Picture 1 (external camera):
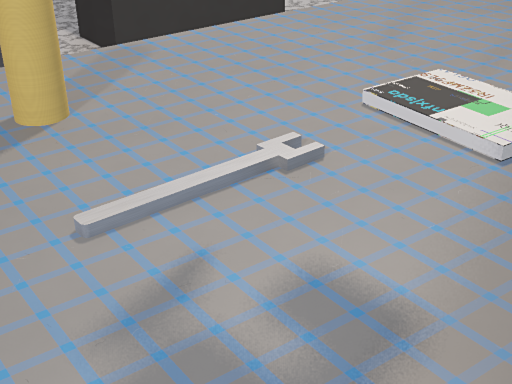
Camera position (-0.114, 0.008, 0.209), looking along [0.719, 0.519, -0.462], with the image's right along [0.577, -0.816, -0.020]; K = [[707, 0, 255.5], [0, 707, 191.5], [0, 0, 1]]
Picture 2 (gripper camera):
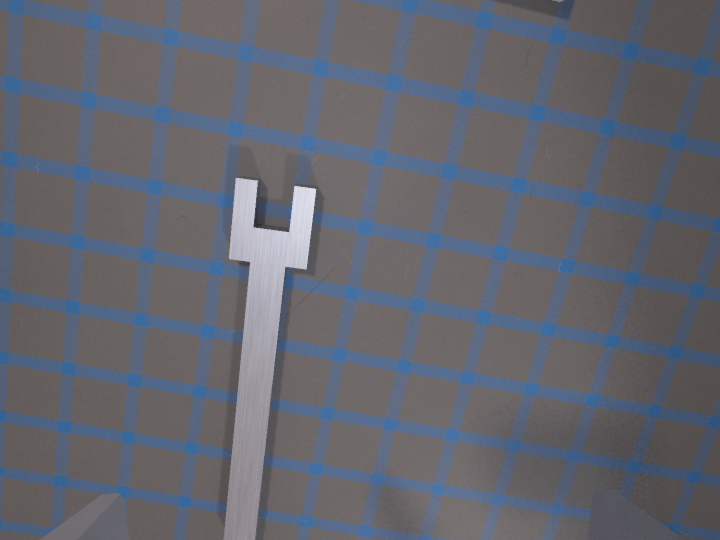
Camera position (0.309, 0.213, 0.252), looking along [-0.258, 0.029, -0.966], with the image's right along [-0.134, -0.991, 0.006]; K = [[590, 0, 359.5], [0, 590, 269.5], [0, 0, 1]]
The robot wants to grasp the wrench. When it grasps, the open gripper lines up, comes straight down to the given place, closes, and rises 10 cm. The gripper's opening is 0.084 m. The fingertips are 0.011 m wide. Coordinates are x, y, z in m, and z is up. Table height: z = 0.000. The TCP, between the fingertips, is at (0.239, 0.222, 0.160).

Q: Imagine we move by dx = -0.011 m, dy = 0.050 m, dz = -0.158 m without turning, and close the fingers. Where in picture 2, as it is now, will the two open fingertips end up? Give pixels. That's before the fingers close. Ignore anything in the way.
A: (154, 317) and (342, 316)

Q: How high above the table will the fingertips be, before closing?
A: 0.002 m

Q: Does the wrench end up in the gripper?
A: Yes
